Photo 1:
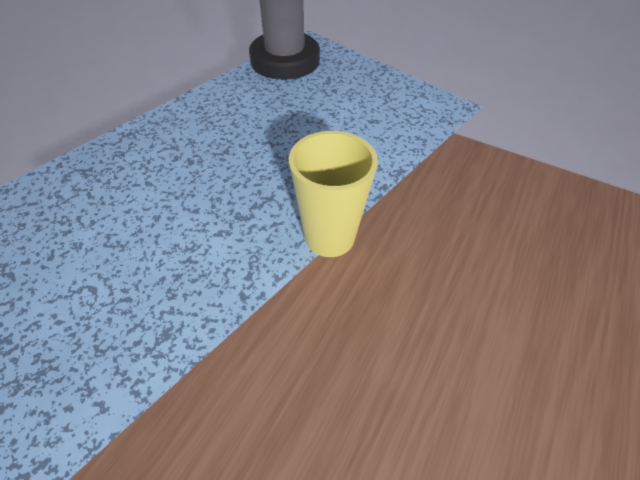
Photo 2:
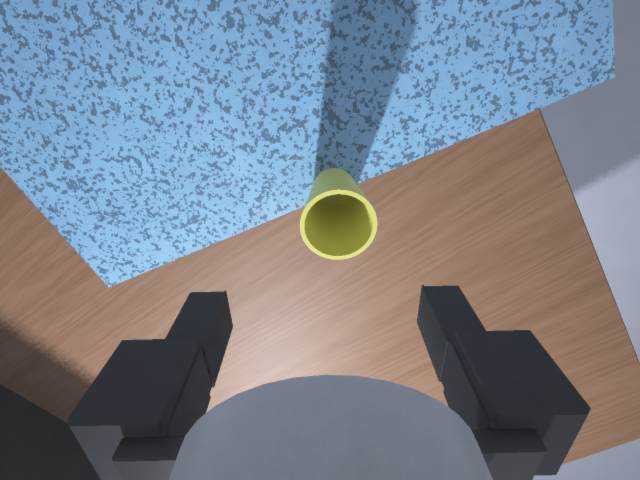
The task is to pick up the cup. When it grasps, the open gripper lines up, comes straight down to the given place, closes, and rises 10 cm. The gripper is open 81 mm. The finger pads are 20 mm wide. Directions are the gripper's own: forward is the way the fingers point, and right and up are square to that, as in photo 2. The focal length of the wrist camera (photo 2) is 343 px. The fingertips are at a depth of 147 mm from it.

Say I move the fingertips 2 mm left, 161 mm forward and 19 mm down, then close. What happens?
A finger hits the cup on the way in.
